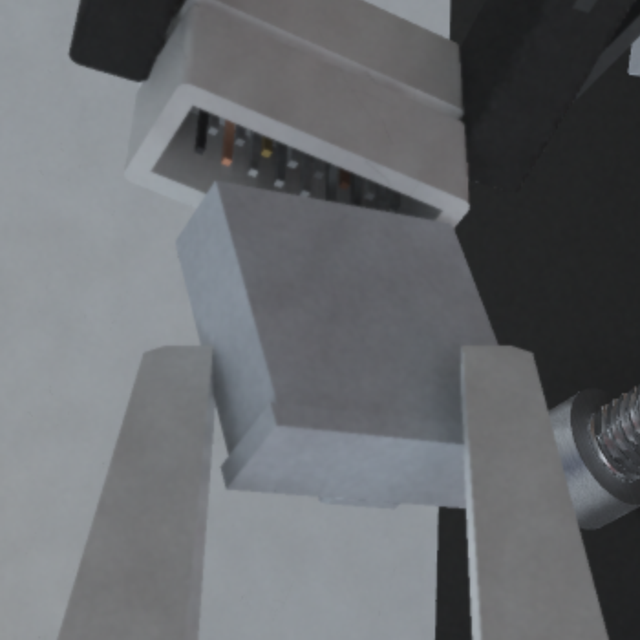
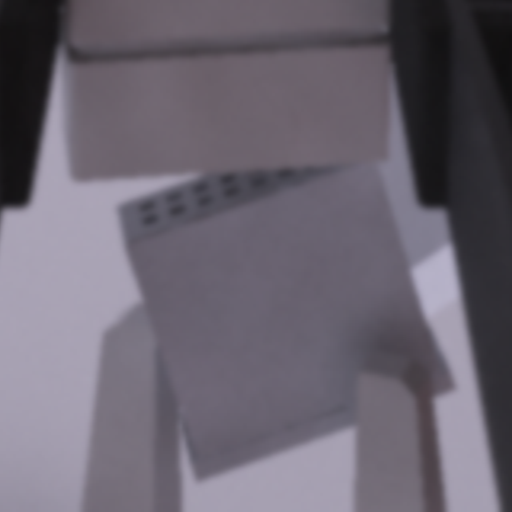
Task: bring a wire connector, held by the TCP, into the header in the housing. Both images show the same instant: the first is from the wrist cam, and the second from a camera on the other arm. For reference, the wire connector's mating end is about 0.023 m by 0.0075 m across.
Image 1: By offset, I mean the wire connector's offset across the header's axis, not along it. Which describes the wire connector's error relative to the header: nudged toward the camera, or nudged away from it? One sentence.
It's nudged away from the camera.
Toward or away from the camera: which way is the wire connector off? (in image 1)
Away from the camera
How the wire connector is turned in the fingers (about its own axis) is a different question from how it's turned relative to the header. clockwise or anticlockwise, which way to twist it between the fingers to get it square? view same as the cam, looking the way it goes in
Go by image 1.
anticlockwise
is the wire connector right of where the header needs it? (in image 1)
yes
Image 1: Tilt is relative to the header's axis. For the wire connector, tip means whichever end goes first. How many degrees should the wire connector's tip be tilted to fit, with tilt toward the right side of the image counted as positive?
15°
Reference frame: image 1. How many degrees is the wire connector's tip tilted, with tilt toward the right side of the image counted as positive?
-15°
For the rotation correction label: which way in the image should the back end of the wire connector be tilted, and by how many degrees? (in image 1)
Left, 15°
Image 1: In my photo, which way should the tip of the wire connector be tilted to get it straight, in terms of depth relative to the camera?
Away from the camera
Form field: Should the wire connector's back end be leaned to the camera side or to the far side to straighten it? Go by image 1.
The back end should be leaned 7° to the camera side.
